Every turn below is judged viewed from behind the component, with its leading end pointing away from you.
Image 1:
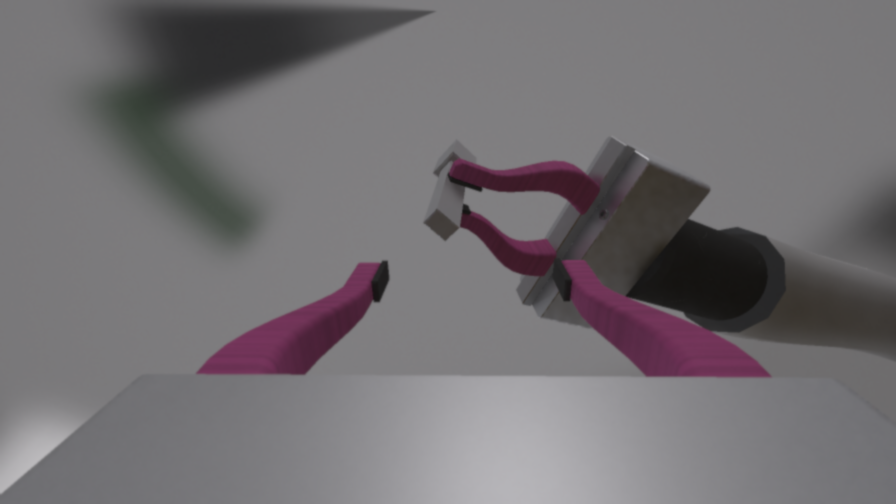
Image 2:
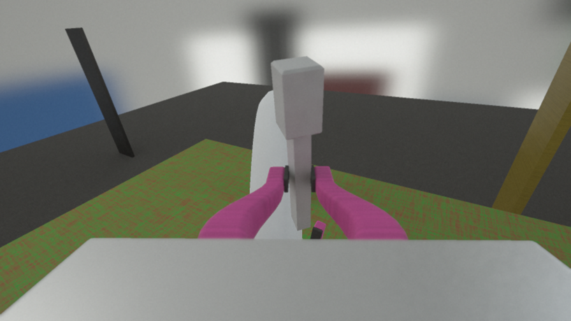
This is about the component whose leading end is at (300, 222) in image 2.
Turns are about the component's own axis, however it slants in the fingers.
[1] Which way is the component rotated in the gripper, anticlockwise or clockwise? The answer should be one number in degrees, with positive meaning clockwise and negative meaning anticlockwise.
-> -19
